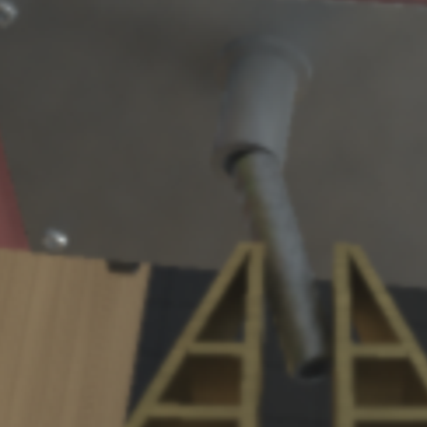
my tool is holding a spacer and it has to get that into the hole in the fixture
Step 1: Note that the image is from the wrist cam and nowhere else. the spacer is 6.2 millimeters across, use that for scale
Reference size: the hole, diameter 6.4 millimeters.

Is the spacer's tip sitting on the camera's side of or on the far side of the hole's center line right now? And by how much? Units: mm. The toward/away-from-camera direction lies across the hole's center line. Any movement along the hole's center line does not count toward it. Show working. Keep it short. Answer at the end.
Tip at x=254, y=167, hole at x=246, y=166
Gap along the axis ≈ 1.2 mm
Pushed straight in, it lands at x=256, y=160
Its miss has a component of 7.7 px towards the camera
Scale that way ≈ 4.89 px/mm
Offset = 7.7 / 4.89 = 1.6 mm
=> Camera's side, 1.6 mm

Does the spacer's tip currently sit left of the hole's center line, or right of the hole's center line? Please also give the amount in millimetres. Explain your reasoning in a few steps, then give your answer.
Tip at x=254, y=167, hole at x=246, y=166
Gap along the axis ≈ 1.2 mm
Pushed straight in, it lands at x=256, y=160
Its miss has a component of 8.5 px right
Scale that way ≈ 7.46 px/mm
Offset = 8.5 / 7.46 = 1.1 mm
=> Right, 1.1 mm

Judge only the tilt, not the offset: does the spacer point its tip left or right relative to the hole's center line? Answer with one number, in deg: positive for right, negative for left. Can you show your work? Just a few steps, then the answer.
Tip at x=254, y=167
30 mm back along its center line: x=312, y=359
If it were straight, that would be at x=222, y=357
The difference has a component of 89.1 px right
At about 8.42 px/mm, that's 89.1 / 8.42 = 10.6 mm
Its back end leans asin(10.6 / 30) = 21° that way, so its tip points left
=> -21
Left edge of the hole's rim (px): x=222, y=162
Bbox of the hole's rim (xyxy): [222, 150, 269, 182]
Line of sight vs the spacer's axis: 53°
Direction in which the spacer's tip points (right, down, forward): [-0.24, -0.77, 0.59]
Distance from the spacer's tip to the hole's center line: 1.9 mm
